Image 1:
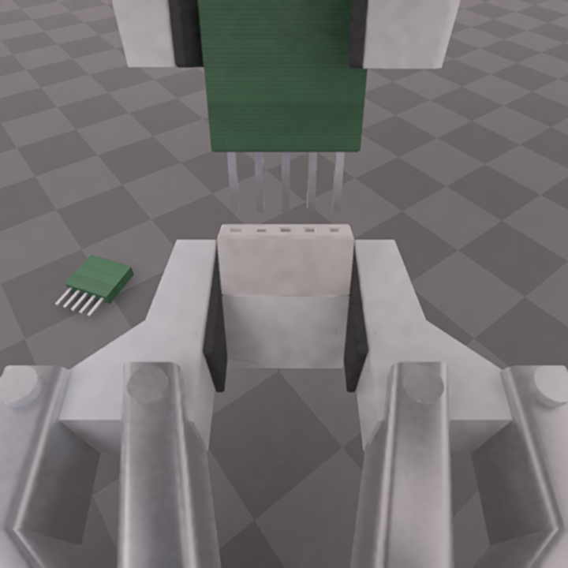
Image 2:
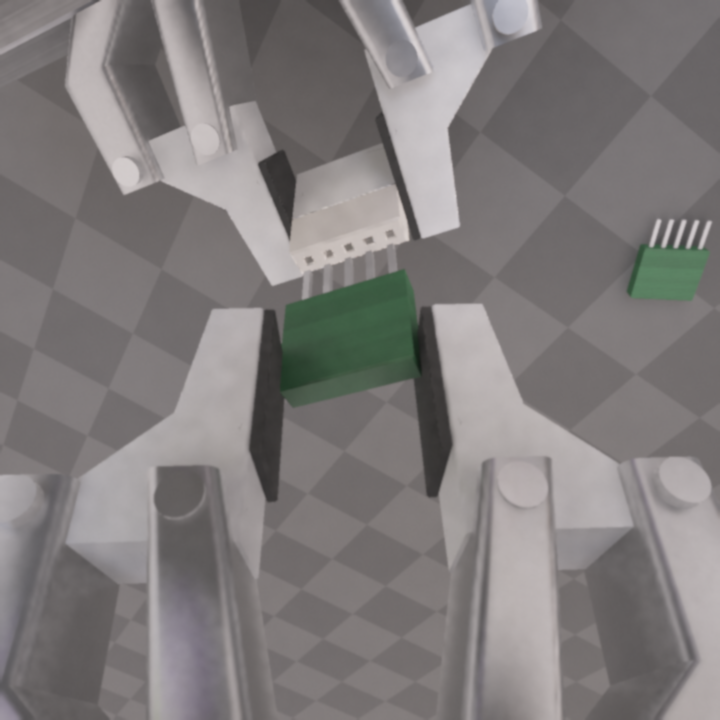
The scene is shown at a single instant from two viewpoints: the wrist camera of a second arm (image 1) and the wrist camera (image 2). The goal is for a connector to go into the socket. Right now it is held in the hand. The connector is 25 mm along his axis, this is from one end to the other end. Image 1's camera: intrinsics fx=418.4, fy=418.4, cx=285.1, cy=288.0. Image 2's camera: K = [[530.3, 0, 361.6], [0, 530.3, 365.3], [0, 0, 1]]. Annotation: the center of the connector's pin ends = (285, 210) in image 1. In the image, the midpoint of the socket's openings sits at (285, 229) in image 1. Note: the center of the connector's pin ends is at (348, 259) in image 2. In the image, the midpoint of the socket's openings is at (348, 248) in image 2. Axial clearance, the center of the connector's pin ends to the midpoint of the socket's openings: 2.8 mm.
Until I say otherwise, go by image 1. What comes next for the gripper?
It's lined up and straight, so push it straight in.
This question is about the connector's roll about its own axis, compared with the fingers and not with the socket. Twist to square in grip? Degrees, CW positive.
+21°
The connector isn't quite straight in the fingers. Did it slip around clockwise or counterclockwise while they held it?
It slipped around counterclockwise, 21 degrees.
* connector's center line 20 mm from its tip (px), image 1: (285, 43)
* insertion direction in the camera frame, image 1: [0.00, 0.86, 0.51]
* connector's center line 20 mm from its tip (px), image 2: (349, 356)
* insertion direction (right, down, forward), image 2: [-0.02, -0.77, 0.63]
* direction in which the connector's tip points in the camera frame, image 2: [-0.02, -0.77, 0.63]
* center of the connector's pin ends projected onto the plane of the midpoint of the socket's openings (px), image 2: (348, 248)
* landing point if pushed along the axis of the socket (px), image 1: (285, 229)
